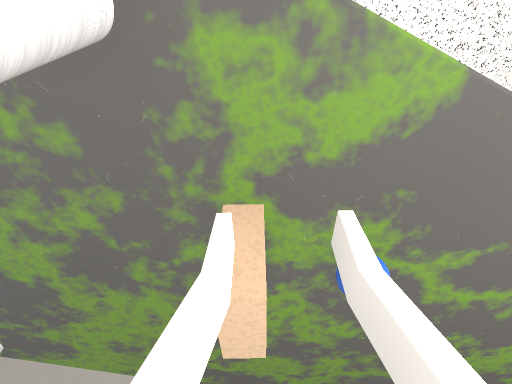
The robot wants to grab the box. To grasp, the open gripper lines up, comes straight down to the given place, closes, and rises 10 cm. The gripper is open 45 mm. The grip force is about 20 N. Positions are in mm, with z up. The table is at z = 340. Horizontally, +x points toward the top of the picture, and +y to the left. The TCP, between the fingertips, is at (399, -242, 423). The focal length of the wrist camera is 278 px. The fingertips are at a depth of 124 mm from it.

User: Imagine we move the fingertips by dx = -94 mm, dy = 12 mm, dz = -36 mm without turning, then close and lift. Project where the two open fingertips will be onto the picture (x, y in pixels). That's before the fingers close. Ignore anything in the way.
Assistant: (226, 281) and (286, 281)

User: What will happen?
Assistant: A finger hits the box on the way in.
